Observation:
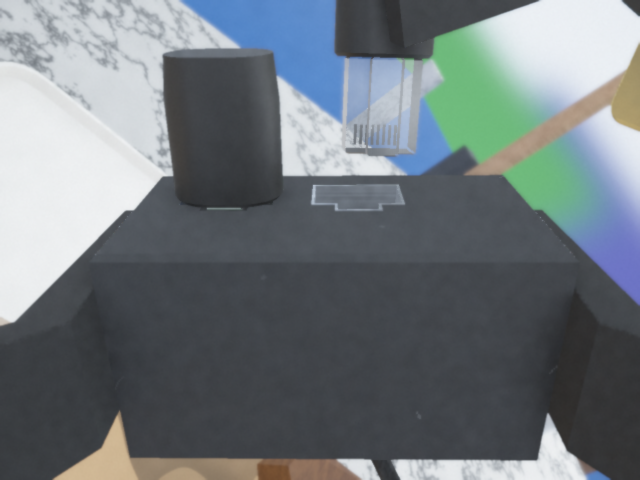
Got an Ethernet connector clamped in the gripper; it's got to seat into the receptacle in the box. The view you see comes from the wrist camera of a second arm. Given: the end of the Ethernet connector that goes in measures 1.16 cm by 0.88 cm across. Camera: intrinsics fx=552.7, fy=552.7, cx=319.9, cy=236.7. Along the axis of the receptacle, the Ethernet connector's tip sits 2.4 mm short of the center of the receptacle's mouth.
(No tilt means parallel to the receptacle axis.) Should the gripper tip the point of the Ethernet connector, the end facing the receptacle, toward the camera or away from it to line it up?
Away from it

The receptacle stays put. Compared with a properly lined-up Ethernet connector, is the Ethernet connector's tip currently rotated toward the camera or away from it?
The tip is rotated 7° toward the camera.

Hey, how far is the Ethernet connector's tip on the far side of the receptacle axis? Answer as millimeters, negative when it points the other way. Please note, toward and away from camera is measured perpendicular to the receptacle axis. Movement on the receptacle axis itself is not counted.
14.6

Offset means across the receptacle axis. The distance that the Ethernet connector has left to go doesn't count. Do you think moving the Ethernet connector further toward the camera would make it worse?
No

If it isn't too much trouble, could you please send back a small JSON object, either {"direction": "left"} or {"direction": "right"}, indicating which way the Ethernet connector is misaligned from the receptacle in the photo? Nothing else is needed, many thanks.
{"direction": "right"}
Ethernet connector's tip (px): (377,151)
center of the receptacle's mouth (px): (356,194)
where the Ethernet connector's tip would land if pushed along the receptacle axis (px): (376,164)
